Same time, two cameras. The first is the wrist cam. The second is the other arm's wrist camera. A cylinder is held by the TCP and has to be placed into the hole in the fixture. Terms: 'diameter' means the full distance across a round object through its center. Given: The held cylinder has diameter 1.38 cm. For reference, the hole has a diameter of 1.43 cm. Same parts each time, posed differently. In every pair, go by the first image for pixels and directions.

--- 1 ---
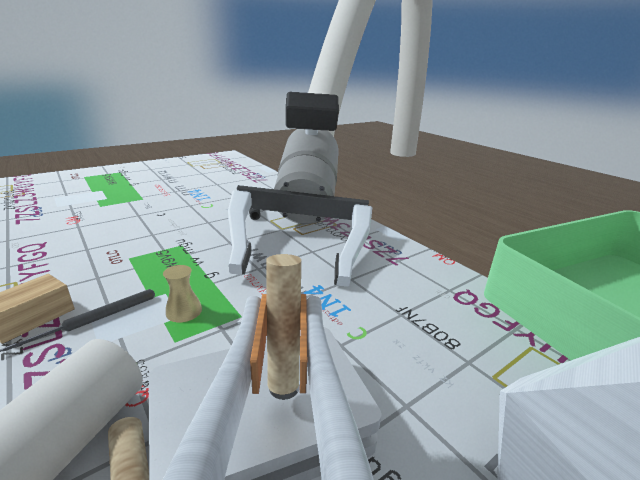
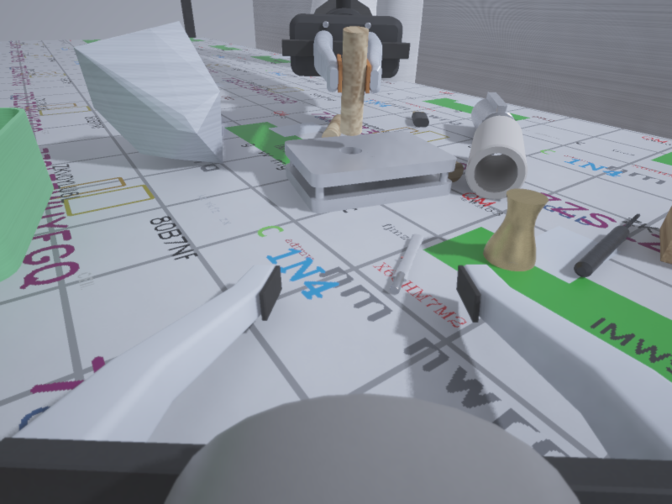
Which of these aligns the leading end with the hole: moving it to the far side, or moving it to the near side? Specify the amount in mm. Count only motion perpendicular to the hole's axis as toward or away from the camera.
7 mm to the far side

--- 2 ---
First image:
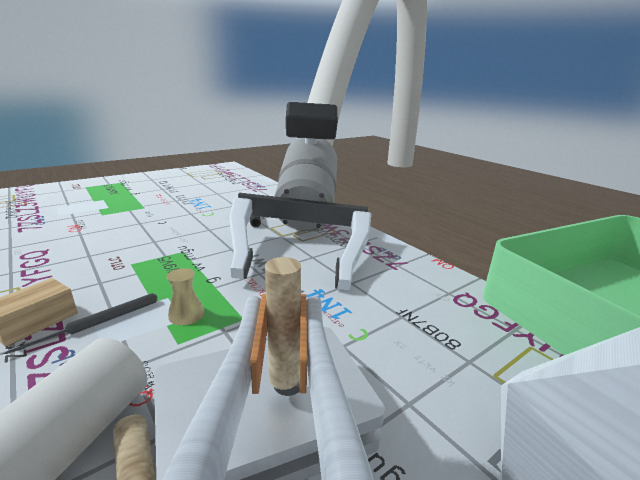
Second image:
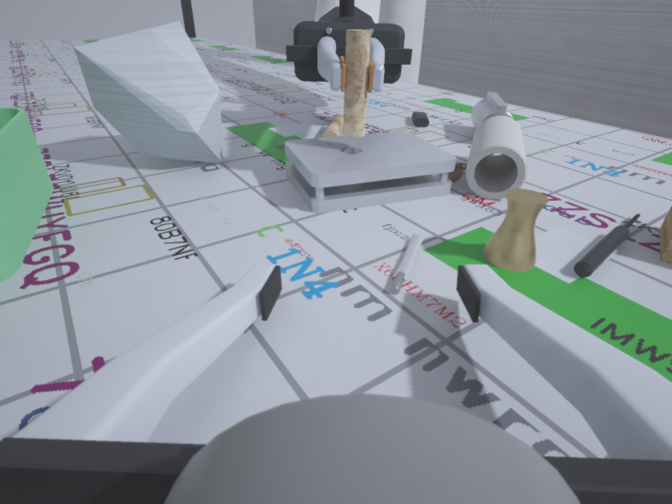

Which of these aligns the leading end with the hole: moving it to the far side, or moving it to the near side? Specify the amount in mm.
5 mm to the far side

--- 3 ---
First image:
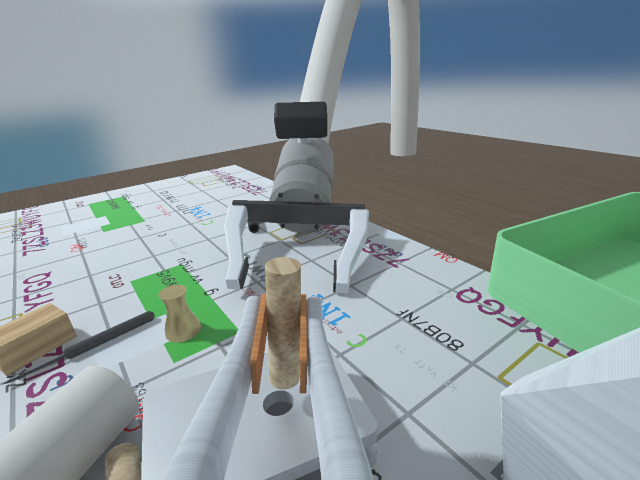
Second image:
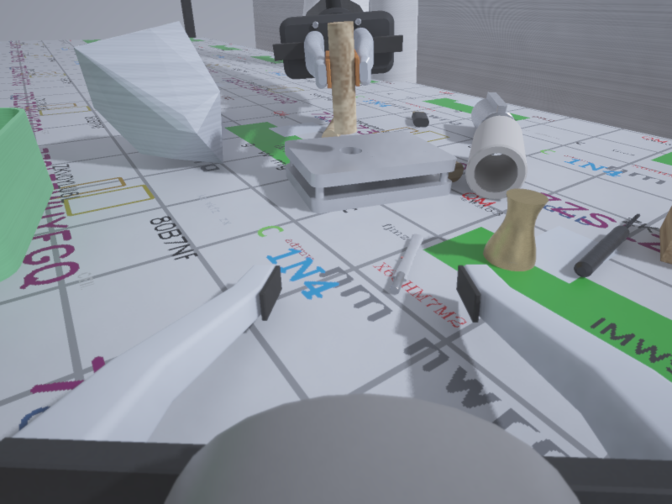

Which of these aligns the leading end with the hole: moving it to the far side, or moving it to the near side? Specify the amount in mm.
2 mm to the near side
